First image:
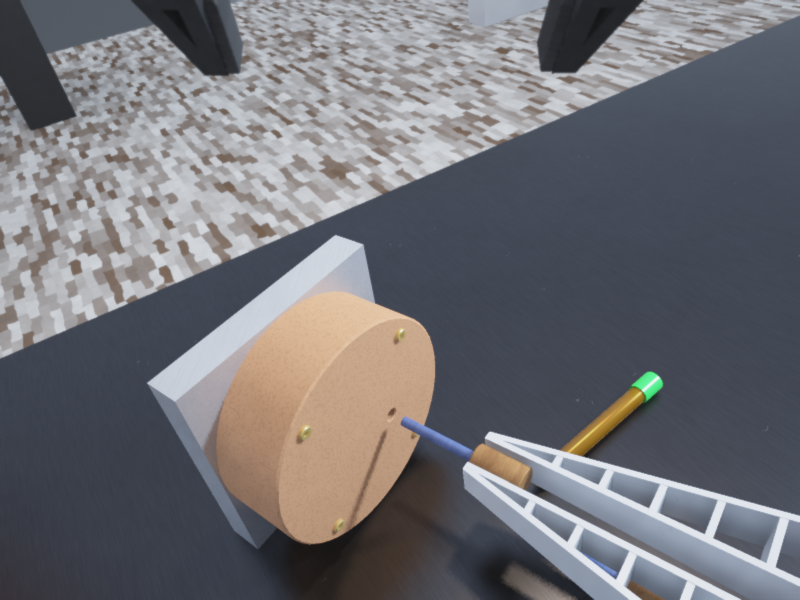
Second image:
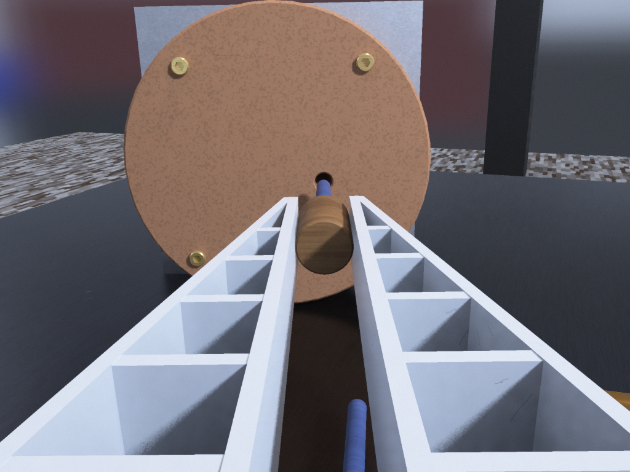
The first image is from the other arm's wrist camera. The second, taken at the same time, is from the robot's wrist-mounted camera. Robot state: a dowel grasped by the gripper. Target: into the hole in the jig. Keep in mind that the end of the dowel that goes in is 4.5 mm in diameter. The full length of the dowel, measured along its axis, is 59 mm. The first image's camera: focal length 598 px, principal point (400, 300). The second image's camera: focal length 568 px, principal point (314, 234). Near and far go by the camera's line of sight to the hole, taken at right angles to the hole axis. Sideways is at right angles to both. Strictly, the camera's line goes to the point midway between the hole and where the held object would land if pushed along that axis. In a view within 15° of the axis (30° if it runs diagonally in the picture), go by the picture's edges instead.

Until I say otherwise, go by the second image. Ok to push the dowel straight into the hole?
Yes. It's lined up and straight, so push it straight in.

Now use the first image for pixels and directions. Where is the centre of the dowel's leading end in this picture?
(403, 421)

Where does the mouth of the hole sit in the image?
(391, 414)

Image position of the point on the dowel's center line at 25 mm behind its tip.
(451, 445)

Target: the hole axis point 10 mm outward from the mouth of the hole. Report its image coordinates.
(409, 424)

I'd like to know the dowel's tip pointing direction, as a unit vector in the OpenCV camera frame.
[-0.80, -0.31, 0.52]

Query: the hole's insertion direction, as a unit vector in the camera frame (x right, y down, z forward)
[-0.80, -0.31, 0.52]

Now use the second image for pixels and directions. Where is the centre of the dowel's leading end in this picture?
(323, 186)

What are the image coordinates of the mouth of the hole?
(323, 181)

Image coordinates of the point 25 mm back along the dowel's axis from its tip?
(323, 207)

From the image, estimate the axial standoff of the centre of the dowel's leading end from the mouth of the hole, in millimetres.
6.8

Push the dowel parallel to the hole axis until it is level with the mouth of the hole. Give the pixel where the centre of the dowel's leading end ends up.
(323, 181)

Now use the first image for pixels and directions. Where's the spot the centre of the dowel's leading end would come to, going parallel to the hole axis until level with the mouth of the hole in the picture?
(391, 414)

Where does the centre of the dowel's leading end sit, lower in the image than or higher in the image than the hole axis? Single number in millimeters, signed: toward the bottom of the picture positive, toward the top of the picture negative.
0.0
